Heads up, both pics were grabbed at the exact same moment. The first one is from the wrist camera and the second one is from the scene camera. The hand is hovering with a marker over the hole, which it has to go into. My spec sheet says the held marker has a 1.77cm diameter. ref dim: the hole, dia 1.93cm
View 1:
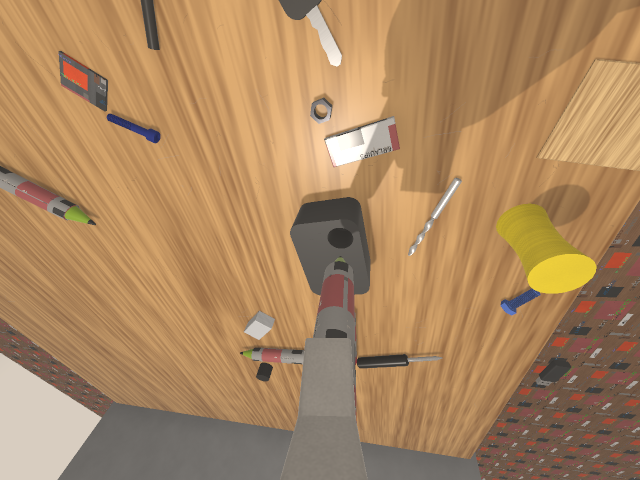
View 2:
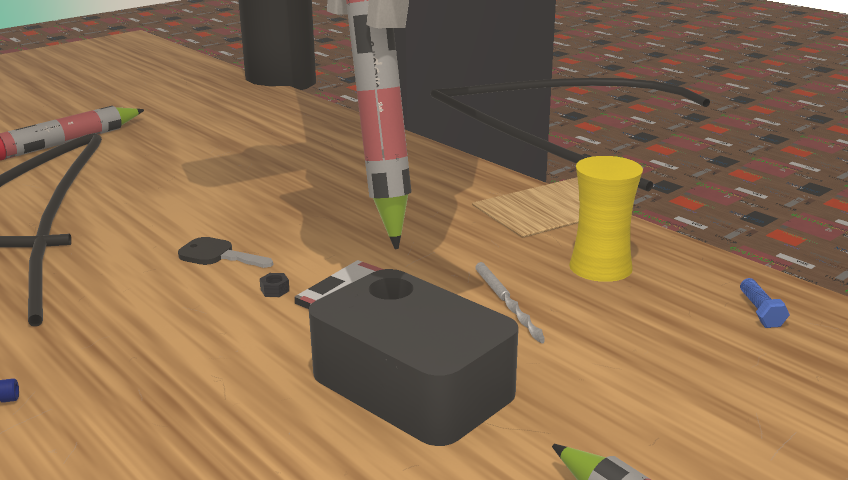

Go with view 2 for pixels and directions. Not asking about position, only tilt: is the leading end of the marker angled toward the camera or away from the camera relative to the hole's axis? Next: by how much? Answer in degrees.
15° toward
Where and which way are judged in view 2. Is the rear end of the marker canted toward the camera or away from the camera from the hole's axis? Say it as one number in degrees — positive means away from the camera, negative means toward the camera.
15
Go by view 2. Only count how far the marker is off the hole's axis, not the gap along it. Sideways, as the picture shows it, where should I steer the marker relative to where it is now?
Further left
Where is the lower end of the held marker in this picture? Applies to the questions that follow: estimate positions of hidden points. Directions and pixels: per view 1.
[340, 257]
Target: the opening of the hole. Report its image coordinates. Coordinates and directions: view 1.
[340, 238]
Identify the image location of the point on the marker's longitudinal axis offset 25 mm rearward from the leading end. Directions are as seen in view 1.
[339, 275]
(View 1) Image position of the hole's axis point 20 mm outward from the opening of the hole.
[337, 256]
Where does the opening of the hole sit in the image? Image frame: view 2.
[391, 288]
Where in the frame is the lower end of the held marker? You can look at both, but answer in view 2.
[396, 248]
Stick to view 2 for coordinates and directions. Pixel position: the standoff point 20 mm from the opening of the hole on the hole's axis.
[389, 246]
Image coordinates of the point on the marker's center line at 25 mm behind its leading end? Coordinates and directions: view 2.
[389, 190]
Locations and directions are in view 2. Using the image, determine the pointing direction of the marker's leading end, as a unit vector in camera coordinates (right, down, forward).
[0.10, 0.97, 0.20]
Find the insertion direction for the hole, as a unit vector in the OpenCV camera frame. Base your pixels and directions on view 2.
[0.01, 0.90, 0.44]
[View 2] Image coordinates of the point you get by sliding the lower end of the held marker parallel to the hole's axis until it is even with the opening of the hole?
[397, 288]
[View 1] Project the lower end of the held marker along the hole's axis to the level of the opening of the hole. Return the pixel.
[343, 240]
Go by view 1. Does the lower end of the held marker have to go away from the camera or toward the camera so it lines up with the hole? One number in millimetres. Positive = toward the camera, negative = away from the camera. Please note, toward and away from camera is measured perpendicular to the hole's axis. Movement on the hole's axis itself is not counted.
1.2
